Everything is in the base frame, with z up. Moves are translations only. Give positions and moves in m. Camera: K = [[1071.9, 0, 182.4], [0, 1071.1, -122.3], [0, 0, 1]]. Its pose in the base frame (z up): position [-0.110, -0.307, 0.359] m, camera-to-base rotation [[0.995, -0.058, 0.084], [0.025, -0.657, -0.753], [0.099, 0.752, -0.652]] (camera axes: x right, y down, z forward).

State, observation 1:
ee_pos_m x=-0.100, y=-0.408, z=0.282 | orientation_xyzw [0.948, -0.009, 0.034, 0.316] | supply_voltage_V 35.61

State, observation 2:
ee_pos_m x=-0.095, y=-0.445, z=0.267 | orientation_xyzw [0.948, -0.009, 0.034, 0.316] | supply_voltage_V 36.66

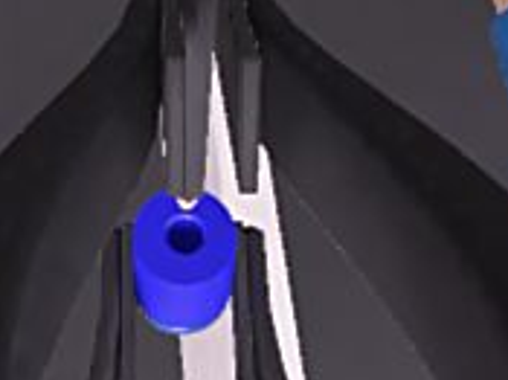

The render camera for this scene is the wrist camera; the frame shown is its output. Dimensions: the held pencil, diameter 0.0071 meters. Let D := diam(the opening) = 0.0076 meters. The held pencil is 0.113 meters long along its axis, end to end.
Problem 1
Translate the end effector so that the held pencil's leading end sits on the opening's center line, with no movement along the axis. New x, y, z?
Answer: x=-0.095, y=-0.445, z=0.267
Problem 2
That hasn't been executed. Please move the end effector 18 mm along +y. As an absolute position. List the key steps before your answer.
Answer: Now at x=-0.095, y=-0.445, z=0.267
Move by x=0.000, y=0.018, z=0.000
x: -0.095 + 0.000 = -0.095
y: -0.445 + 0.018 = -0.427
z: 0.267 + 0.000 = 0.267
So: x=-0.095, y=-0.427, z=0.267
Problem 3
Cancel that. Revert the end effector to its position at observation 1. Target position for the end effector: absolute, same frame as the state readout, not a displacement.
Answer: x=-0.100, y=-0.408, z=0.282
